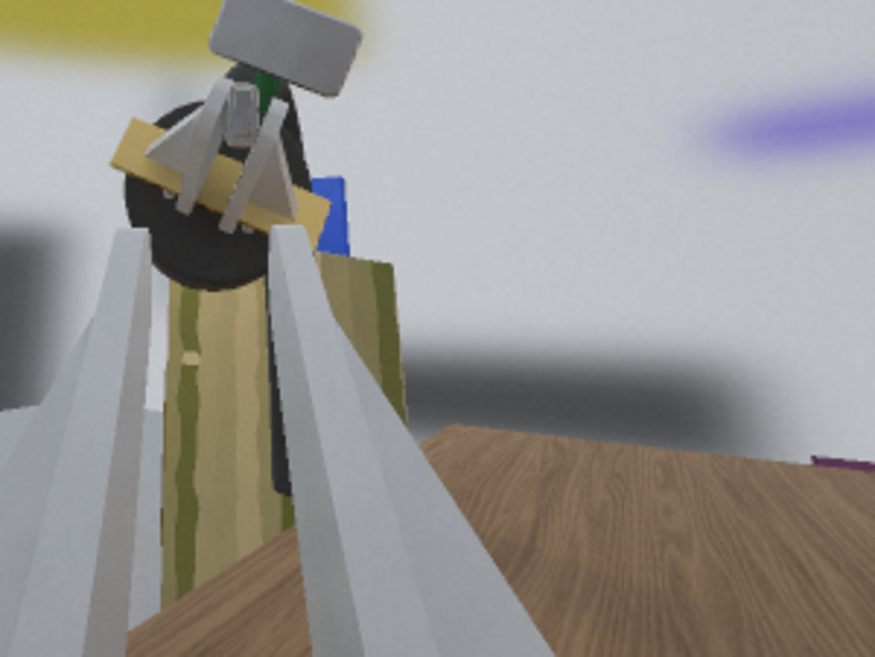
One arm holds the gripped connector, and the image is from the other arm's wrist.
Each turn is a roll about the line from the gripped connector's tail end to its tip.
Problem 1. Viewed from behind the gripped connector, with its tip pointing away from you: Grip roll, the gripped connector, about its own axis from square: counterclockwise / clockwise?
Clockwise
